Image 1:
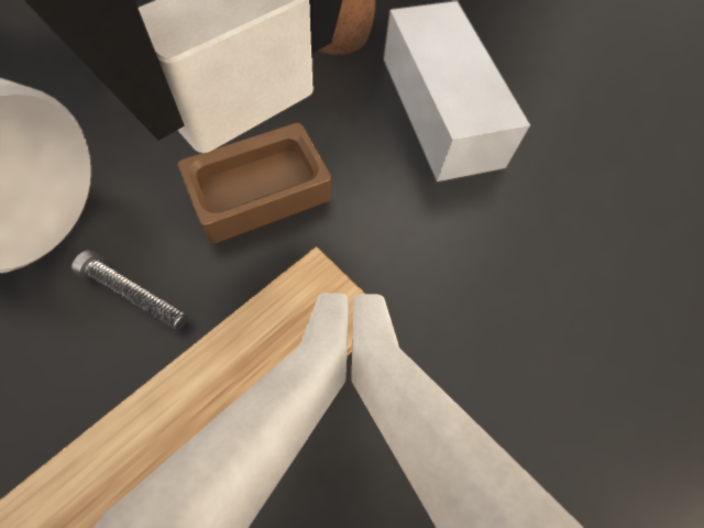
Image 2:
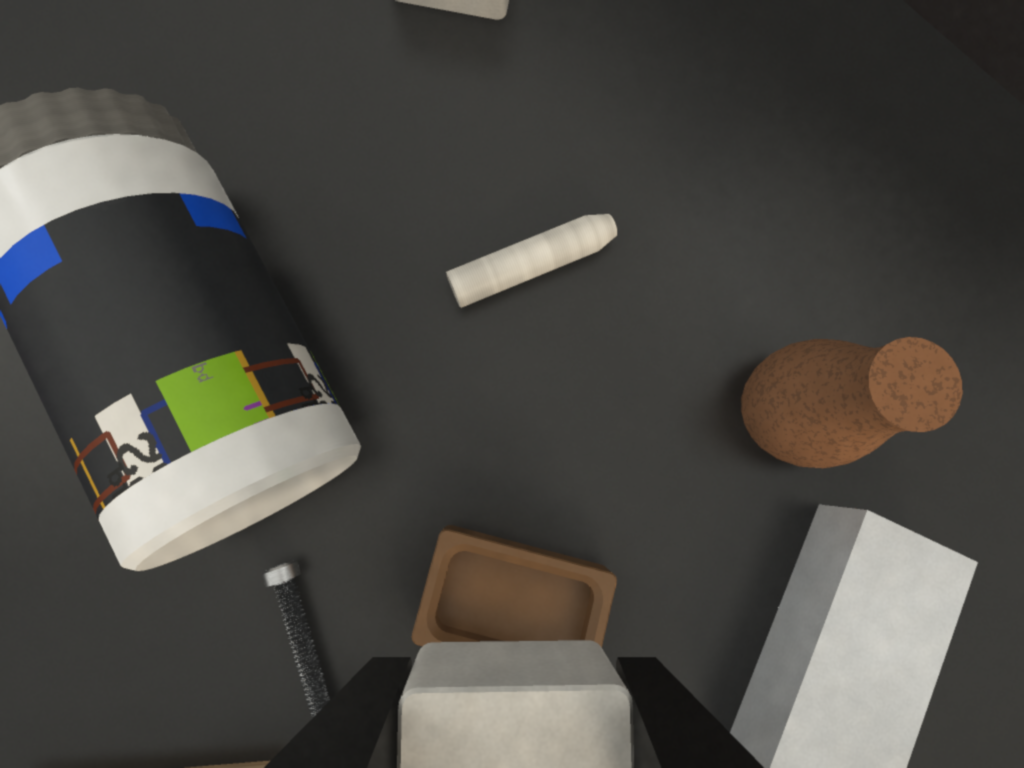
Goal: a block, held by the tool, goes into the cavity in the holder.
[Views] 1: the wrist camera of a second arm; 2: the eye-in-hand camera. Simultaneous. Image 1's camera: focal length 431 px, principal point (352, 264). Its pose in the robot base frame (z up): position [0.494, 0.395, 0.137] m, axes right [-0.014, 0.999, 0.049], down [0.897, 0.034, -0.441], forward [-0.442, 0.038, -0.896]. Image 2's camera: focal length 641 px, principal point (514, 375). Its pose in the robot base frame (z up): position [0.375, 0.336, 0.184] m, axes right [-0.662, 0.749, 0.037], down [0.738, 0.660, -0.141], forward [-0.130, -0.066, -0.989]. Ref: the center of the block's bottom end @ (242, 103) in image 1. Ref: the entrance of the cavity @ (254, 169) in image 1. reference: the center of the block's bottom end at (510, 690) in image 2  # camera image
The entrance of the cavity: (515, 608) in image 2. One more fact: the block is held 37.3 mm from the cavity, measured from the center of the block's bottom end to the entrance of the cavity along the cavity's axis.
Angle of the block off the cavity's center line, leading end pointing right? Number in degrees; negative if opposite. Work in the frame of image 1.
0

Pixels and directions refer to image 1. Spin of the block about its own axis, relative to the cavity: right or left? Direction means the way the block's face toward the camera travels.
Right

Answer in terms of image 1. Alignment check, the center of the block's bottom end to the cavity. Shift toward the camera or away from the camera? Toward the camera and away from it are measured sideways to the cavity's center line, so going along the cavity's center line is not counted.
Away

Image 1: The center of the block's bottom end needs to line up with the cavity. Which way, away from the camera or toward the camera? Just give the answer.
Away

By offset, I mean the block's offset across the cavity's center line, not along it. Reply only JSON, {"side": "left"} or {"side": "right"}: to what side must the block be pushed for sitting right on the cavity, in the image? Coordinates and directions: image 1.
{"side": "left"}

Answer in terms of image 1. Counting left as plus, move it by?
1.0 mm

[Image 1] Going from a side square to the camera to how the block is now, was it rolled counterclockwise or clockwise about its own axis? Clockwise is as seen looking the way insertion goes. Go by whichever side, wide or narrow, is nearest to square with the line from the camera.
Counterclockwise
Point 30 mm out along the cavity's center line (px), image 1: (238, 104)
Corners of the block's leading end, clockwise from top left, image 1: (166, 114), (276, 58), (313, 92), (202, 155)
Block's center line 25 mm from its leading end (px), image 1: (221, 14)
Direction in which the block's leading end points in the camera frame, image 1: [-0.05, 0.44, 0.90]
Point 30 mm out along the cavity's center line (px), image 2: (521, 639)
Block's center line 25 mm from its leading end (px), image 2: (516, 744)
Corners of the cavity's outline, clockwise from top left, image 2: (452, 548), (598, 587), (579, 669), (430, 630)
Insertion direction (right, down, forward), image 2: [-0.04, 0.14, 0.99]
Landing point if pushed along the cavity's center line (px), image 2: (506, 639)
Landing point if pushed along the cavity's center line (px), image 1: (261, 186)

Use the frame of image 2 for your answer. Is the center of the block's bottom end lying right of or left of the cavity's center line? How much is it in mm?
Left, 2.4 mm

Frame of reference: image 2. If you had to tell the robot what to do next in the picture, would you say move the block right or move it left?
I'd say move it right.
